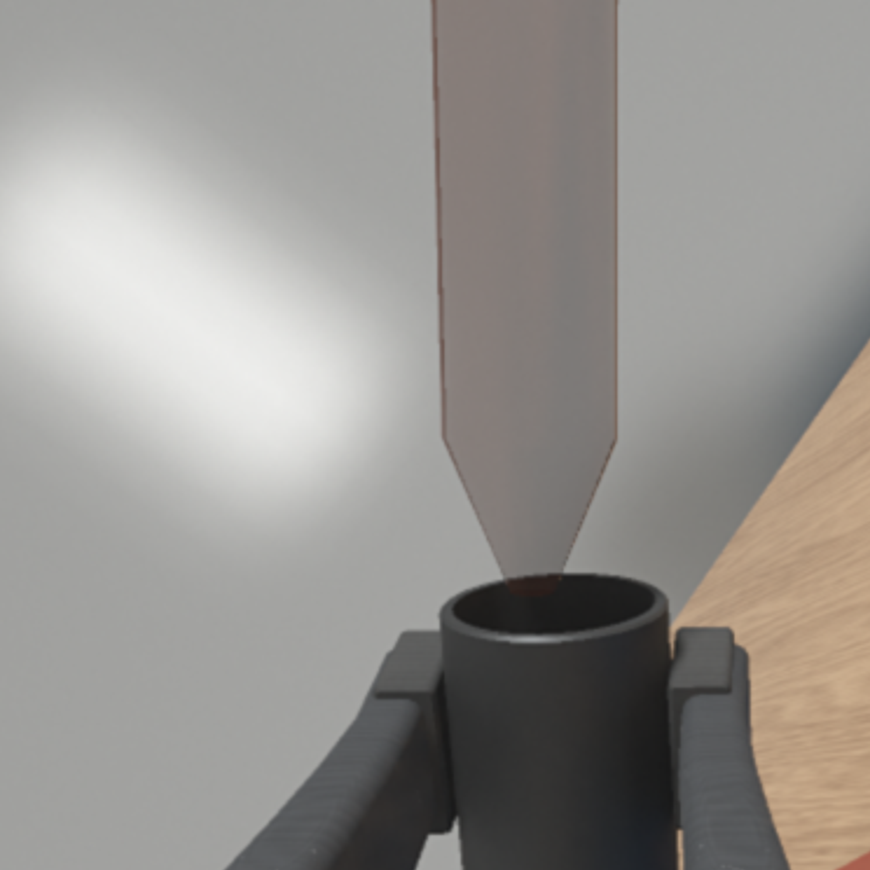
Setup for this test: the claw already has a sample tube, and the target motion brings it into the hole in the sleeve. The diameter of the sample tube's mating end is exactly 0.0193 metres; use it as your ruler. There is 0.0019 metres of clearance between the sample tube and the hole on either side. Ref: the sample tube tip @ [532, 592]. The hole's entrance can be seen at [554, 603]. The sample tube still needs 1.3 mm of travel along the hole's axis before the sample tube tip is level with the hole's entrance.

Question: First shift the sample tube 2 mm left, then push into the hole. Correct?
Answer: Not yet. That move goes the wrong way. Tilt the sample tube's rear end 3.2 degrees left and 6.3 degrees to the near side, pivoting on its tip. Shift the sample tube 2 mm right. Then slide it straight in.
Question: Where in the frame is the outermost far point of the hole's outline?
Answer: [552, 575]
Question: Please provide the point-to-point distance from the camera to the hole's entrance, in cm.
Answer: 18.7 cm
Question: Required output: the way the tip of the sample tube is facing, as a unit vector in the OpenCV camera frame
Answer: [-0.02, 0.97, 0.23]
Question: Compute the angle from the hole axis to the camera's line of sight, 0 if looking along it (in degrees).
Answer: 73.4 degrees
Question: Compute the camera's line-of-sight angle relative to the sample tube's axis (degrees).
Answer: 80.1 degrees
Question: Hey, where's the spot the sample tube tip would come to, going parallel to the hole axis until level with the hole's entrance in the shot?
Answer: [532, 603]
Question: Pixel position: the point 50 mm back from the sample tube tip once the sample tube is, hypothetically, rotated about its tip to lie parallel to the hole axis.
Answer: [499, 125]
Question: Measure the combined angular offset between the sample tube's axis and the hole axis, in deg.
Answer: 7.1 degrees
